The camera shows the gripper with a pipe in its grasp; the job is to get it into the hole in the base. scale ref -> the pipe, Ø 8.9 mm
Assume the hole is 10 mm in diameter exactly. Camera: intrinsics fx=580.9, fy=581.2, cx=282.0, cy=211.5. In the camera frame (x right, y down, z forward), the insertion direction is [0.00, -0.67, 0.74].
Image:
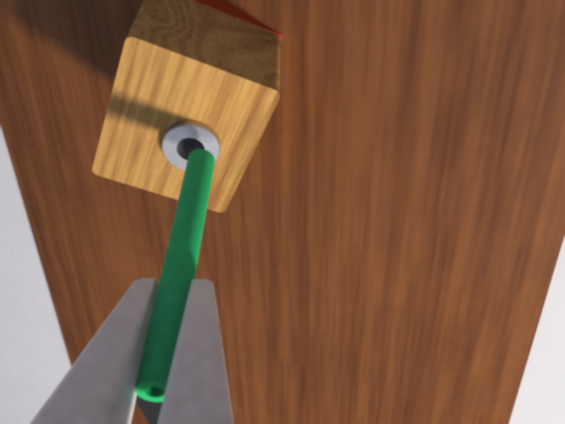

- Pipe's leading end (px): [201, 159]
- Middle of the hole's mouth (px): [190, 149]
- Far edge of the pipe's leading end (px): [199, 170]
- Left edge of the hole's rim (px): [176, 146]
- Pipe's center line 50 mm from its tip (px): [178, 272]
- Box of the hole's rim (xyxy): [176, 137, 204, 161]
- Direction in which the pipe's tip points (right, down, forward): [0.02, -0.67, 0.74]
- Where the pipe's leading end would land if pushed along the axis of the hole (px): [204, 141]
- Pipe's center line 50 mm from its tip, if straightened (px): [182, 271]

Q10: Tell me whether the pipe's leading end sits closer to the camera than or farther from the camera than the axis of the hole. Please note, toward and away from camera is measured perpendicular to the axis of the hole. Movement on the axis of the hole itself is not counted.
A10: Closer

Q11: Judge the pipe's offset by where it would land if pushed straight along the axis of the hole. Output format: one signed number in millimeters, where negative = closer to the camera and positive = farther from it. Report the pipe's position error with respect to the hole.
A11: -4.6

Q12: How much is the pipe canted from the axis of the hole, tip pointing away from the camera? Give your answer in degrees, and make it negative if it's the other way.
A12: 0

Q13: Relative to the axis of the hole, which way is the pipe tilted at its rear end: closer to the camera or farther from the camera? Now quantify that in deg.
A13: 0°

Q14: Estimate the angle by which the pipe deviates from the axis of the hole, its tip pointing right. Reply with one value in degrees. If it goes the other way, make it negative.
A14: +1
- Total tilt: 1°
